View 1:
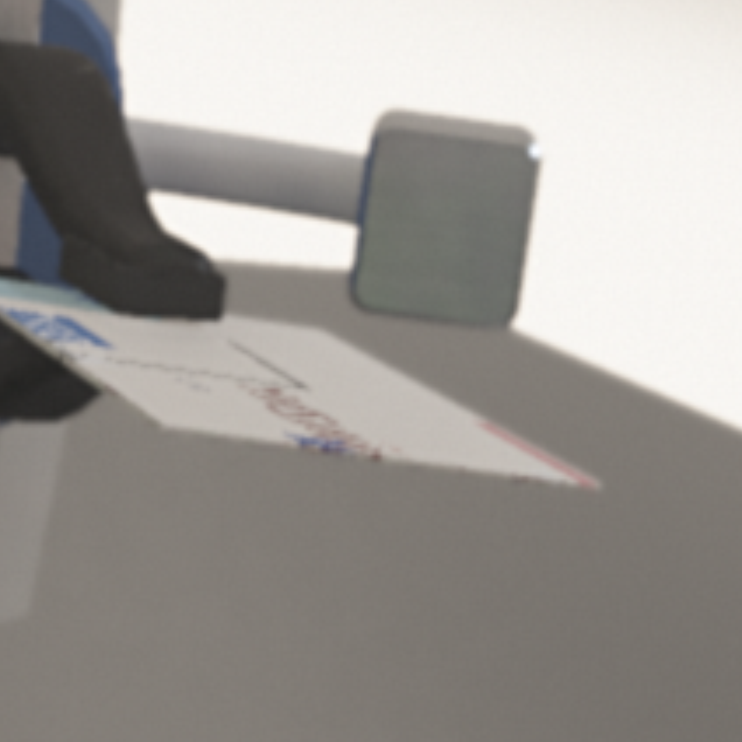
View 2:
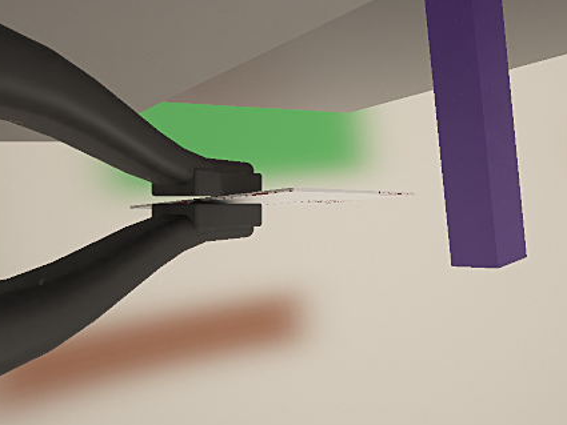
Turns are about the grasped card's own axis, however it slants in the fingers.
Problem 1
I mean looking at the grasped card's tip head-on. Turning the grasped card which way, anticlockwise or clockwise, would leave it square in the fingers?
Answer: anticlockwise
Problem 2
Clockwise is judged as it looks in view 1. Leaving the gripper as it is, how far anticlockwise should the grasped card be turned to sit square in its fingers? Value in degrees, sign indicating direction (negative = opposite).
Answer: 5
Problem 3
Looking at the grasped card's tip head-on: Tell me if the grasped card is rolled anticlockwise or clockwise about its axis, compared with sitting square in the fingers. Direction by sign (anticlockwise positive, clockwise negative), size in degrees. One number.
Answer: -5
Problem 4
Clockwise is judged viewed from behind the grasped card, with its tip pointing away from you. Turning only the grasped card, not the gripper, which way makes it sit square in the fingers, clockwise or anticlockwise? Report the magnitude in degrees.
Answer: clockwise, 5°
